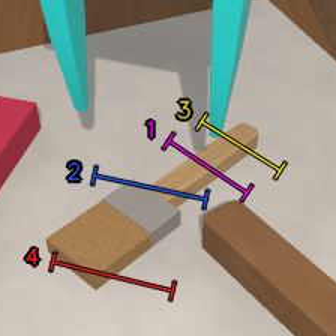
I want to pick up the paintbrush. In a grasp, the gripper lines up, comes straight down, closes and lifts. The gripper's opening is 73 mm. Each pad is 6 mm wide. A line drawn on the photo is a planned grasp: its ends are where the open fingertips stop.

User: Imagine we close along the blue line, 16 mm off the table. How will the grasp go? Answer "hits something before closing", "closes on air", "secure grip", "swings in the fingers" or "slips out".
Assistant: closes on air
